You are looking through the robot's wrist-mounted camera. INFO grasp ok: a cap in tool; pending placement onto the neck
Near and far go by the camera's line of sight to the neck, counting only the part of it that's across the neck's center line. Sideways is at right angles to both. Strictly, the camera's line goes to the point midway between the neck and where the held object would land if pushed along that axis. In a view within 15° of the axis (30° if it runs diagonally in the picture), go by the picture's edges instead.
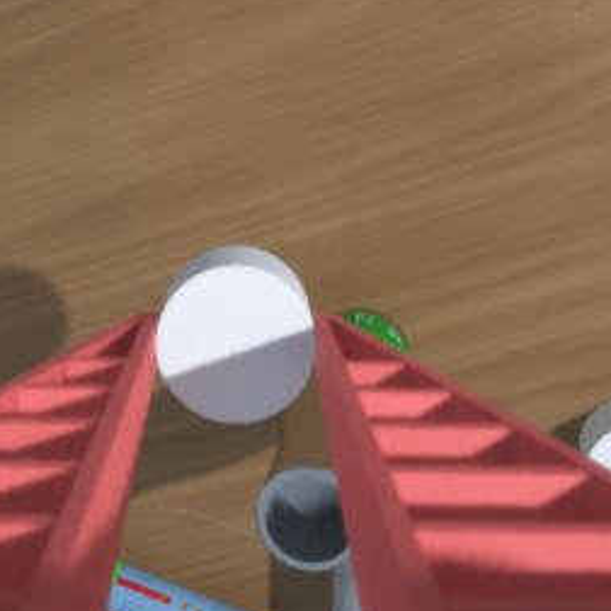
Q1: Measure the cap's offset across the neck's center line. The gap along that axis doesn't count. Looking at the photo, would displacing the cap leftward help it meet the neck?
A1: No
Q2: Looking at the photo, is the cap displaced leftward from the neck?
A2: Yes
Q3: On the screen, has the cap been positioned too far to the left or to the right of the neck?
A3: It has been positioned too far to the left.
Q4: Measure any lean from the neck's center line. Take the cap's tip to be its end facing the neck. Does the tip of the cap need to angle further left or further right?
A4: Further right
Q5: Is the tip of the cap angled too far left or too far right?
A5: Too far left
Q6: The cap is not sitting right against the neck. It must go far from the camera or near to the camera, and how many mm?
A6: Far from the camera, by 23.3 mm.
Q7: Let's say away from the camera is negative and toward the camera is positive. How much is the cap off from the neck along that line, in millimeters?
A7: +23.3 mm
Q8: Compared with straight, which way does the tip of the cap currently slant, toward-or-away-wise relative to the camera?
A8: Away from the camera
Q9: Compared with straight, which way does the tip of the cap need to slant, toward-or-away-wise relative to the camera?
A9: Toward the camera
